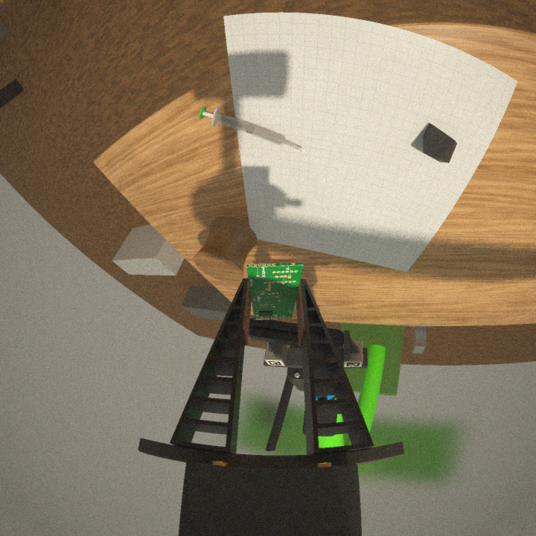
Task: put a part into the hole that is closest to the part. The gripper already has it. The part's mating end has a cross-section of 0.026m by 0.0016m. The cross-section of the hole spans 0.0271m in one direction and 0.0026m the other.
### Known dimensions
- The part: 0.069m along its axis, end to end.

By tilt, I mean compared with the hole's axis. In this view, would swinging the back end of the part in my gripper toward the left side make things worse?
Yes
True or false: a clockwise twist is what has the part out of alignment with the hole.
False
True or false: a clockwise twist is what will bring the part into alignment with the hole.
True
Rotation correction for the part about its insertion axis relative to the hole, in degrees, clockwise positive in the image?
+12
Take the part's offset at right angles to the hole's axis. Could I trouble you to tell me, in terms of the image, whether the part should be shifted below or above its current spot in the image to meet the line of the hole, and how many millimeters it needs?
Below, 4.6 mm
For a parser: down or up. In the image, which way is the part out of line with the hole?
up
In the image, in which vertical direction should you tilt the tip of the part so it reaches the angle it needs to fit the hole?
Up
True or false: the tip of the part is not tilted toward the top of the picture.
True
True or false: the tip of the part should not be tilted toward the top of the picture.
False
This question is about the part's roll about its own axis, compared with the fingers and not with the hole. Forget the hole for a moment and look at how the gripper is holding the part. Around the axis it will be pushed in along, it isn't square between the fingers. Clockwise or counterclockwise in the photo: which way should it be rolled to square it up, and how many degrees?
clockwise, 4 degrees
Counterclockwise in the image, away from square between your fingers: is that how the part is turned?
Yes
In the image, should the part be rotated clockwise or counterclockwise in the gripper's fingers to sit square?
clockwise
